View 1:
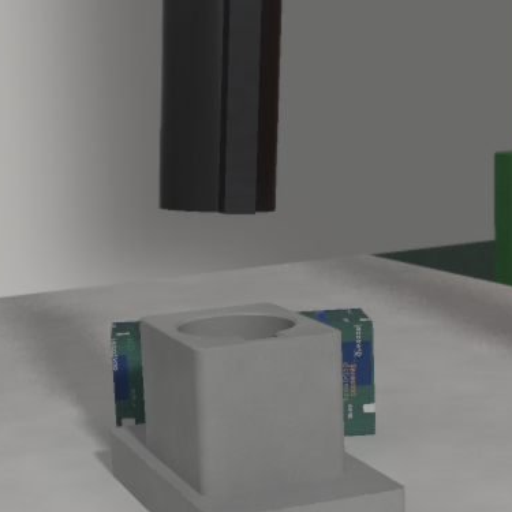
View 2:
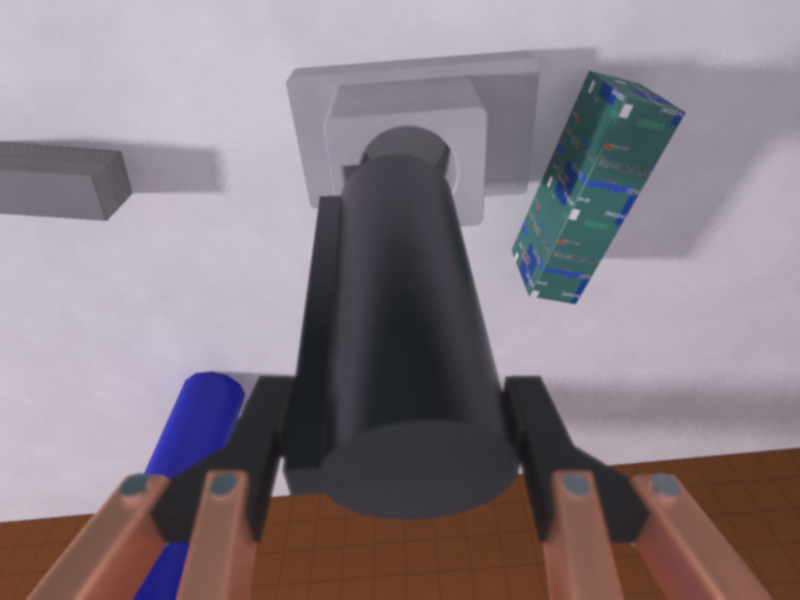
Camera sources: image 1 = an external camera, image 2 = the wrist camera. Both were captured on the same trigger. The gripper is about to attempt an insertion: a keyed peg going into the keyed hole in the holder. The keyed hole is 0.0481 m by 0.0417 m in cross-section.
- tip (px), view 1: (216, 209)
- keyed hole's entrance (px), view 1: (236, 323)
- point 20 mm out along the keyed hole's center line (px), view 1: (233, 267)
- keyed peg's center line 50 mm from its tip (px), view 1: (220, 59)
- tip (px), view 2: (396, 207)
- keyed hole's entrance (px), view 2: (408, 176)
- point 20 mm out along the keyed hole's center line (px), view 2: (410, 197)
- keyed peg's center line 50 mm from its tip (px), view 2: (404, 304)
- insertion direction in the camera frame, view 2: [-0.02, -0.61, 0.79]
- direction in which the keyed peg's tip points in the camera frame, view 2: [-0.05, -0.68, 0.73]
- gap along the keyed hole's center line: 42 mm
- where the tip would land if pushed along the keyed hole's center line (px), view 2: (395, 161)
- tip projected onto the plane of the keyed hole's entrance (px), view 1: (222, 328)
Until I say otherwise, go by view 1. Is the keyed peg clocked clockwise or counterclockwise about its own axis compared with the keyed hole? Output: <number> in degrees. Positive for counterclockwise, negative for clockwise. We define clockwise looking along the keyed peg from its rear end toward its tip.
-4
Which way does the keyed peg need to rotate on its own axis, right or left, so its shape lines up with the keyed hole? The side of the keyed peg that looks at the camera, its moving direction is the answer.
right
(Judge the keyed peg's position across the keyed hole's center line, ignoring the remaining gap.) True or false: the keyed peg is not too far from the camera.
True
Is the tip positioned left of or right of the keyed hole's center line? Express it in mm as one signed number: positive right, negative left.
-5
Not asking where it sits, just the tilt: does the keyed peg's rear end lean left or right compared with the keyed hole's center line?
right
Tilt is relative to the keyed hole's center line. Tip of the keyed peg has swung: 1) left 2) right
1
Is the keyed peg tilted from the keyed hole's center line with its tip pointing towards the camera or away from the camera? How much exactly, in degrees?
towards, 3 degrees
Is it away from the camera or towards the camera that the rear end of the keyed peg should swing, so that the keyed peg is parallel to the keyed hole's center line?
towards
